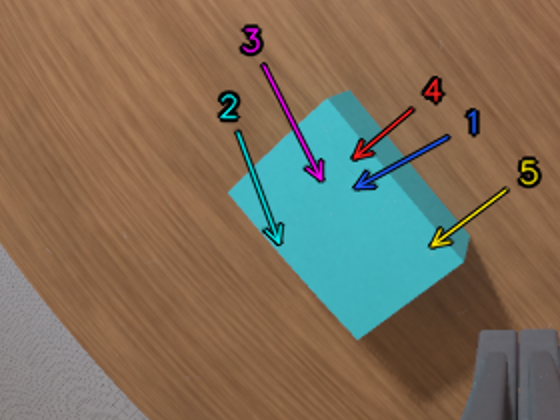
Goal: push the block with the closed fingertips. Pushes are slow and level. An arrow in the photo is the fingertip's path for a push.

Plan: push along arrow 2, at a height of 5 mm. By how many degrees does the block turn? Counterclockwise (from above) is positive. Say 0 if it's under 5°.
37
